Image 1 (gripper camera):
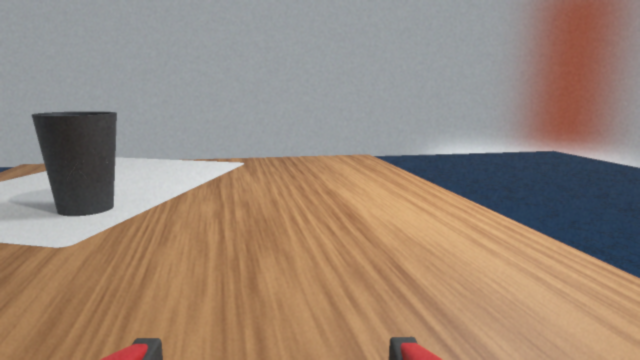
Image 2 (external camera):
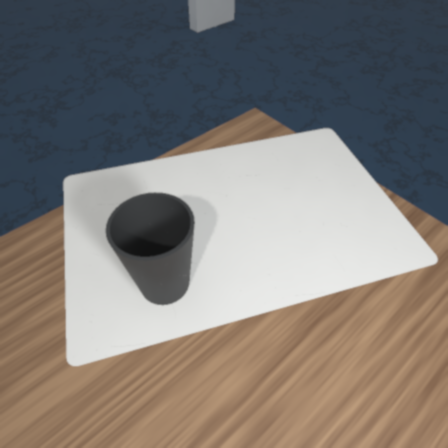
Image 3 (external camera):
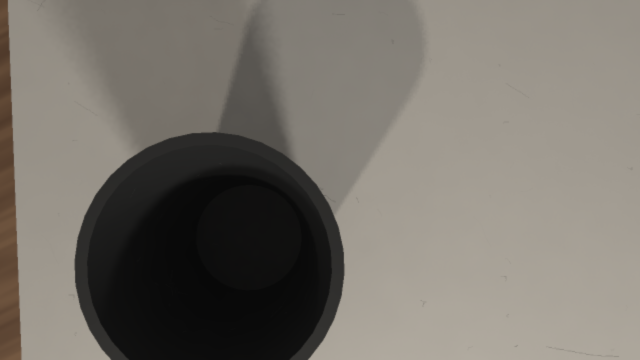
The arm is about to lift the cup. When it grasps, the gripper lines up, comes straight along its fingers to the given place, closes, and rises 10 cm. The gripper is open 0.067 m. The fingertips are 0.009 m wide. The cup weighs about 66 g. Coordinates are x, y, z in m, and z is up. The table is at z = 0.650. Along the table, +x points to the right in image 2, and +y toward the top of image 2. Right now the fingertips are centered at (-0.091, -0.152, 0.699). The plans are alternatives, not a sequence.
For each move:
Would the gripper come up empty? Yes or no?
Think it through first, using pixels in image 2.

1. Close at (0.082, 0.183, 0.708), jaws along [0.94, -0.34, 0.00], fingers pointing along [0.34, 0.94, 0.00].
Open fingertips: (118, 258) and (185, 279)
Their height above the table: 0.058 m
Way in: clear.
The fingers overlap it by 0.014 m from their tips.
They meet a corner or a slope.
That's too steep for friction to hold.
Answer: Yes

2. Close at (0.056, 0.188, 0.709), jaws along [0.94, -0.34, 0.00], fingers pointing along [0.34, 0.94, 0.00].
Open fingertips: (90, 253) and (155, 275)
Their height above the table: 0.059 m
Way in: a finger hits the cup at (152, 278).
Answer: Yes
